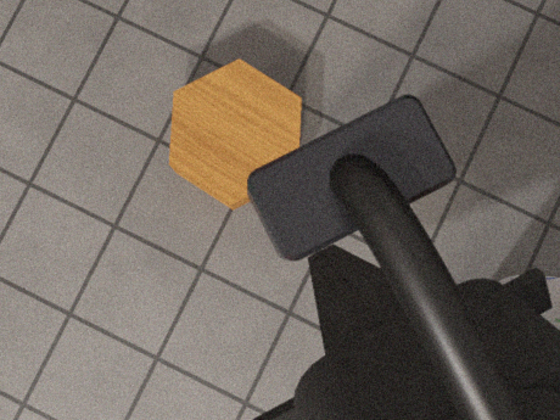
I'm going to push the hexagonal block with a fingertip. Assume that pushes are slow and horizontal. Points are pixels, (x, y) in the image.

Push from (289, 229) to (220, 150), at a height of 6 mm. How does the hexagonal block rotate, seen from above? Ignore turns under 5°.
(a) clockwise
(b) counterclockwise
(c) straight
a
